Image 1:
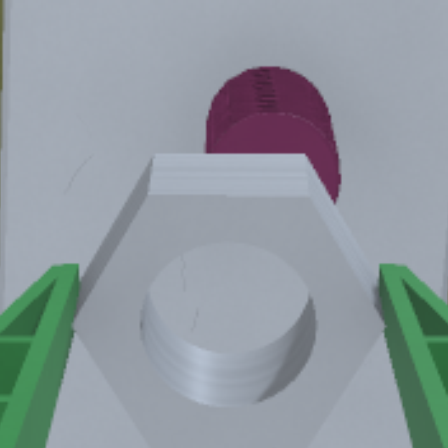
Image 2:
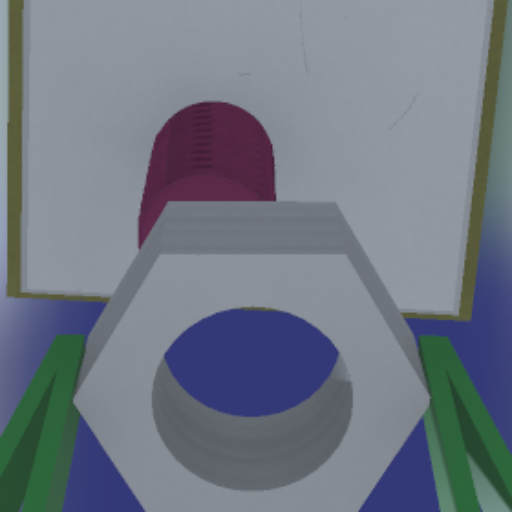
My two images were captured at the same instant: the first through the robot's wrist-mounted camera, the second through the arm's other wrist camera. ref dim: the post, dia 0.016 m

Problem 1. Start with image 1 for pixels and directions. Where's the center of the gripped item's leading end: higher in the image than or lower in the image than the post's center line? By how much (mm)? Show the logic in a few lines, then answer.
Leading end at (229, 276), post at (273, 180)
Gap along the axis ≈ 28.1 mm
Pushed straight on, it lands at (230, 203)
Its miss has a component of 23.3 px down in the image
Scale that way ≈ 8.6 px/mm
Offset = 23.3 / 8.6 = 2.7 mm
=> lower, 2.7 mm
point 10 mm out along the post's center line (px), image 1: (274, 203)
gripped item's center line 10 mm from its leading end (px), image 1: (228, 312)
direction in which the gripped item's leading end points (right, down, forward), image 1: [0.01, -0.34, 0.94]
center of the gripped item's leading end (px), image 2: (251, 334)
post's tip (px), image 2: (207, 241)
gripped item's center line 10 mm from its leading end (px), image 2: (252, 381)
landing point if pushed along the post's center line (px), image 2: (251, 219)
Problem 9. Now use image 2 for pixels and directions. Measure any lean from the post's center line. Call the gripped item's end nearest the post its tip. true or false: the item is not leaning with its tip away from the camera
false
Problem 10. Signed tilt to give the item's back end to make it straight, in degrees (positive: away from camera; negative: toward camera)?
+3°
